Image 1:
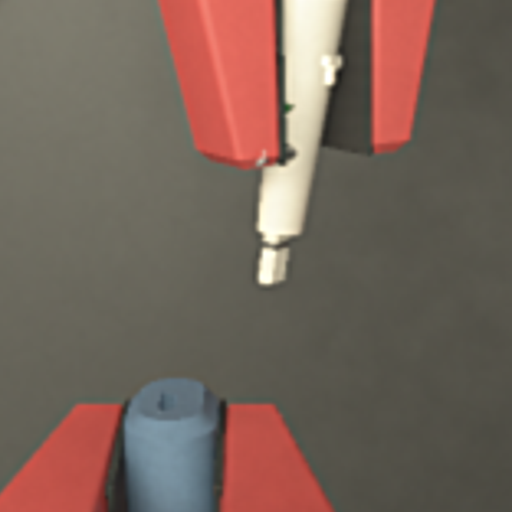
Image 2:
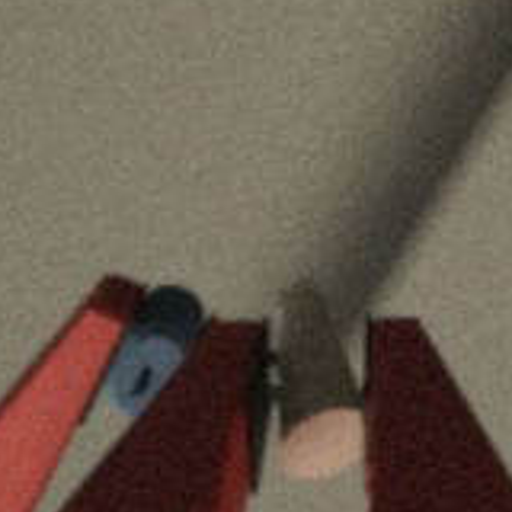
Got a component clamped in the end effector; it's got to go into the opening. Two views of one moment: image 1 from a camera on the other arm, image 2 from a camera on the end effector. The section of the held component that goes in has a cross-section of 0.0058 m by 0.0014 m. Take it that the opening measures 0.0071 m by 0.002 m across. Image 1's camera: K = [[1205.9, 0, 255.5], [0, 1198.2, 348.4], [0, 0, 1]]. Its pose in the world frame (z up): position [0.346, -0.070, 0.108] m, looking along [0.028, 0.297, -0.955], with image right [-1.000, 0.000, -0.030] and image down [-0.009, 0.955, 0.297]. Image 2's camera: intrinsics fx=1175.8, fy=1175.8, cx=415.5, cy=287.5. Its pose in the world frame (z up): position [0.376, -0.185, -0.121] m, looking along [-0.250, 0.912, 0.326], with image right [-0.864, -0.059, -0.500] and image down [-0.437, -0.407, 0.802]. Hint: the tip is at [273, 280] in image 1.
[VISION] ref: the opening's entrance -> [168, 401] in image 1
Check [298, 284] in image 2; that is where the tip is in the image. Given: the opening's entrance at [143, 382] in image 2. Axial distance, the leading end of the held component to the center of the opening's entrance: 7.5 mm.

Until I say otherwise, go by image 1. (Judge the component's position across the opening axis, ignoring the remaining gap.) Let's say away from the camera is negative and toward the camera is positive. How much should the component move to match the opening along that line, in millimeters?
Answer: +29 mm

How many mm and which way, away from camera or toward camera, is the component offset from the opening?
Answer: 29 mm away from the camera.

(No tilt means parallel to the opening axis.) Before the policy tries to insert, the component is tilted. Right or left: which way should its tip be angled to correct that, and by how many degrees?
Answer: Right, 7 degrees

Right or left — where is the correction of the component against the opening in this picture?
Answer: Left

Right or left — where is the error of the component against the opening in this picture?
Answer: Right

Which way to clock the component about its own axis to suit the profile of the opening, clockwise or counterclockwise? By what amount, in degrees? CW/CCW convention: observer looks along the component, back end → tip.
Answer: Counterclockwise, 31°
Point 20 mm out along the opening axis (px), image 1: [164, 239]
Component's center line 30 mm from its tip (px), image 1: [303, 66]
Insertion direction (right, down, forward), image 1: [0.00, 0.95, 0.31]
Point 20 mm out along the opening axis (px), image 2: [120, 451]
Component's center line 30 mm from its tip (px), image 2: [317, 397]
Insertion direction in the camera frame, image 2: [-0.05, -0.41, 0.91]
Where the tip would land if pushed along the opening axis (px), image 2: [300, 263]
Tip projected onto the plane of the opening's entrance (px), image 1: [272, 331]
